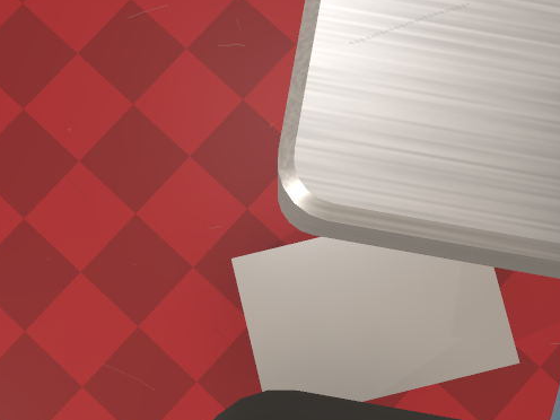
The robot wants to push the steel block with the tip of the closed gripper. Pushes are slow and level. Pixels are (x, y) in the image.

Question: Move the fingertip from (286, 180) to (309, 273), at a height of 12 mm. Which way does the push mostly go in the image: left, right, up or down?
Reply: down

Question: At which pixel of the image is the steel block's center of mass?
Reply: (359, 304)

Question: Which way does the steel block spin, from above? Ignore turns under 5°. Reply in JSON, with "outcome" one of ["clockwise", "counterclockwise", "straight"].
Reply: {"outcome": "counterclockwise"}
